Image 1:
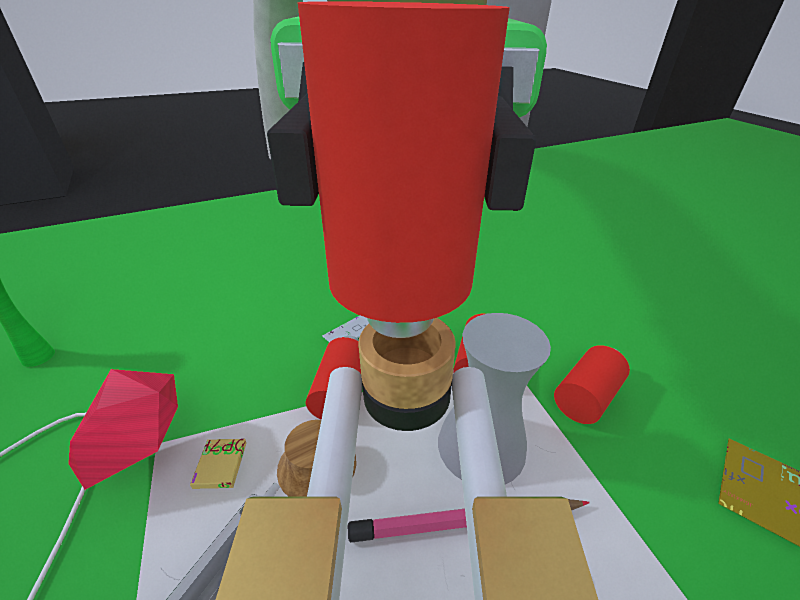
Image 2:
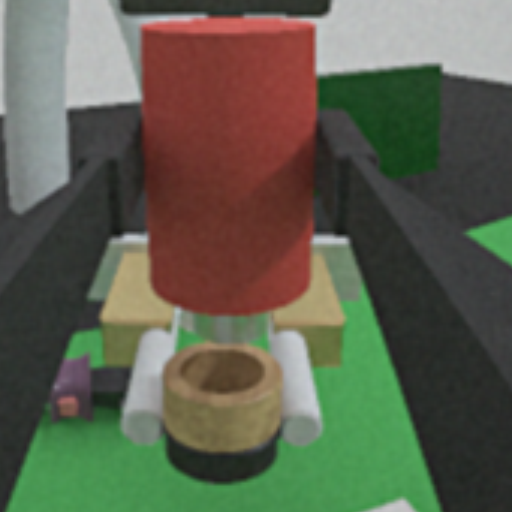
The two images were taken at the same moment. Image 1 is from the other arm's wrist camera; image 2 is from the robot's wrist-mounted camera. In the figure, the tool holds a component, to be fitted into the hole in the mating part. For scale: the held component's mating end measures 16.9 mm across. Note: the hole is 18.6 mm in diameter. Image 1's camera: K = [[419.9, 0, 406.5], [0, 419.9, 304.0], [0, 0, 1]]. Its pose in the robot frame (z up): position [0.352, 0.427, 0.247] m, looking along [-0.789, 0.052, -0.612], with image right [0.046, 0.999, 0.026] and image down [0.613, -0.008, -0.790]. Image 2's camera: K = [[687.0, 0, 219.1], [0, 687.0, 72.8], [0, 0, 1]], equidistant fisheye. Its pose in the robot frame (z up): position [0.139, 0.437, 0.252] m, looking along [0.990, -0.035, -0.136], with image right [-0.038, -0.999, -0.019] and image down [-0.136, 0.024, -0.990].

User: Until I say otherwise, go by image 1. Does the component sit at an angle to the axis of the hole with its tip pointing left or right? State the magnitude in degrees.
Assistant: Left, 1°
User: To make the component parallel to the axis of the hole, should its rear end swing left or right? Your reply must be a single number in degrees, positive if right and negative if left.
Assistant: -1
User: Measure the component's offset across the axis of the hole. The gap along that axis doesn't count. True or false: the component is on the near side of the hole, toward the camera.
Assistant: True
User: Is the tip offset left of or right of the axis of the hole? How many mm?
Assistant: Left, 1.7 mm
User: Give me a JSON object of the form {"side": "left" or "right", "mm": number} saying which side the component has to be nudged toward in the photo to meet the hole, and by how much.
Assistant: {"side": "right", "mm": 1.7}
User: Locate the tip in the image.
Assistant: (400, 316)
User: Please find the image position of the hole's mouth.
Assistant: (407, 339)
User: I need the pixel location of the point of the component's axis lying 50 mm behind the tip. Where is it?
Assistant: (402, 99)
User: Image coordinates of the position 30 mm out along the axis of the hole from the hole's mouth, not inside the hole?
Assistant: (407, 241)
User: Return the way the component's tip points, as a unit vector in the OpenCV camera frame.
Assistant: [-0.02, 0.80, 0.60]
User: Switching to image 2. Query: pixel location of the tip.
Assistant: (230, 326)
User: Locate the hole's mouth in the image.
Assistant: (222, 370)
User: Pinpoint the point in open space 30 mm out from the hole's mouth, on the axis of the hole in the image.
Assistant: (223, 245)
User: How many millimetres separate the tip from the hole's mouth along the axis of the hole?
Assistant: 9.9 mm
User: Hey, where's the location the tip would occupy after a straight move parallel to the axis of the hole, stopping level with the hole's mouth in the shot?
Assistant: (230, 364)
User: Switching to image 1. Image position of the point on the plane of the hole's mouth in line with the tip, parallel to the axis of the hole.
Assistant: (400, 345)
